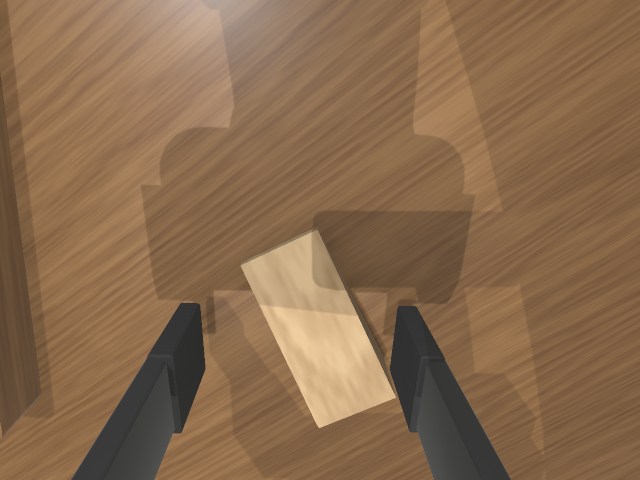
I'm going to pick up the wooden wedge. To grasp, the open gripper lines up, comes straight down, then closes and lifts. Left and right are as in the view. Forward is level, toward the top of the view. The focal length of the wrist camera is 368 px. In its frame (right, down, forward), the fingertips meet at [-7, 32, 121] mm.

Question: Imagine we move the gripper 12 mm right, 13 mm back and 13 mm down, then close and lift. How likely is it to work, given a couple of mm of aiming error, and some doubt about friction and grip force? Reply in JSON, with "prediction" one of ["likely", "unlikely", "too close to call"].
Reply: {"prediction": "likely"}

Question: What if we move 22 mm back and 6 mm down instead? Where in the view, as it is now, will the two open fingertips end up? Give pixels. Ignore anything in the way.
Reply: [214, 379] and [385, 379]
